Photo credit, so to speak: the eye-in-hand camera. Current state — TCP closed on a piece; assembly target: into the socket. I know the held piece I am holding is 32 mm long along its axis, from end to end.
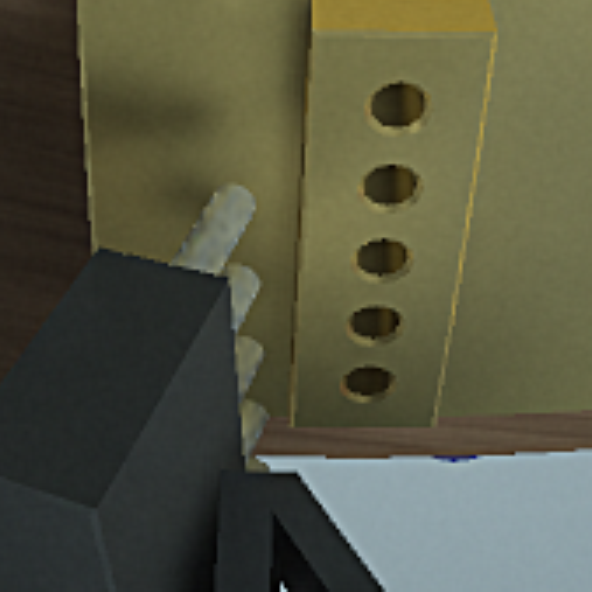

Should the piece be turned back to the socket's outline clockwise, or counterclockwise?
clockwise

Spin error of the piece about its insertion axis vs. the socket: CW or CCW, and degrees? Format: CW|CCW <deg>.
CCW 4

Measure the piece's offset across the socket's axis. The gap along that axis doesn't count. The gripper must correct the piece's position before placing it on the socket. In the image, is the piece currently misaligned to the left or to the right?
To the left

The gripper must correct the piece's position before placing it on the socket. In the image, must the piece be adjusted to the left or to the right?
To the right

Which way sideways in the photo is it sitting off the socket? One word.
left

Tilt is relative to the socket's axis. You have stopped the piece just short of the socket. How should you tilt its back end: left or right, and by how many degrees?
Right, 19°

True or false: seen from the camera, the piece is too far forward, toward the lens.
False

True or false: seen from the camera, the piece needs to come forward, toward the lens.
True

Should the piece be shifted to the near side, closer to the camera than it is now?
Yes
